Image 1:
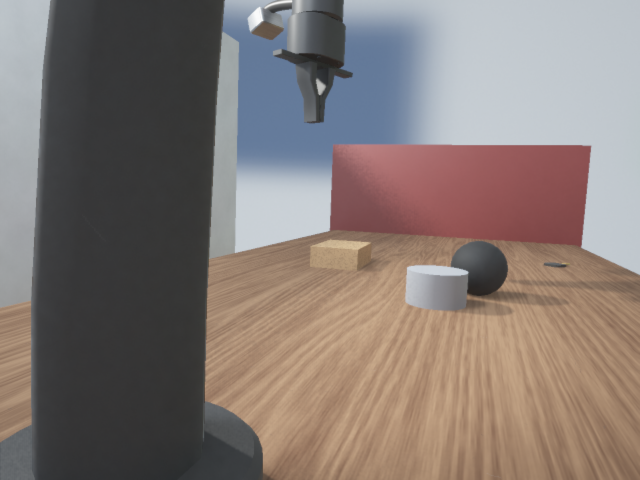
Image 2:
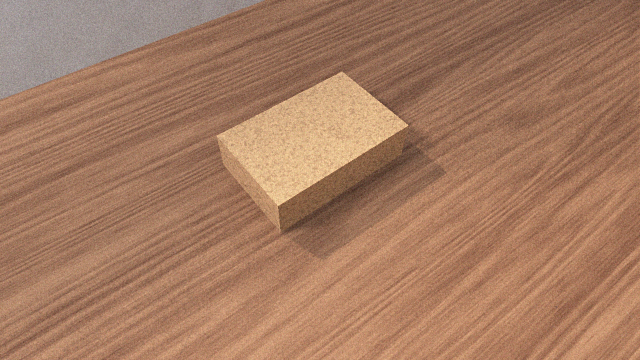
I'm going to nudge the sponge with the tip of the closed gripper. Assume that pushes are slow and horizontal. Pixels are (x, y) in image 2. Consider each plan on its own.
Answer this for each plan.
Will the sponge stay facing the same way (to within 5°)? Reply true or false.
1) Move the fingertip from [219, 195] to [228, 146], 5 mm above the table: false
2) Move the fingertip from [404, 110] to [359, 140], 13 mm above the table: false
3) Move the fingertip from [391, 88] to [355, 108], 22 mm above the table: true
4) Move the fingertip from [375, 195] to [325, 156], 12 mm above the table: true
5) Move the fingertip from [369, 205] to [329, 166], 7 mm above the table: true
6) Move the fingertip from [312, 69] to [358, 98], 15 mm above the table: false
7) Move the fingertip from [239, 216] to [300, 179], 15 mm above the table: false
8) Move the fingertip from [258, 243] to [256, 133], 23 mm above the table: false
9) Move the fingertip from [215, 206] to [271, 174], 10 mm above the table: true
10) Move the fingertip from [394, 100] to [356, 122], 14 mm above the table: true
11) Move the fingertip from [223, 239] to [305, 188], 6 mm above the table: false
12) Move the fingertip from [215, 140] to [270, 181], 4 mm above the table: false
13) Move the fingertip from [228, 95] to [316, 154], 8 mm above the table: true
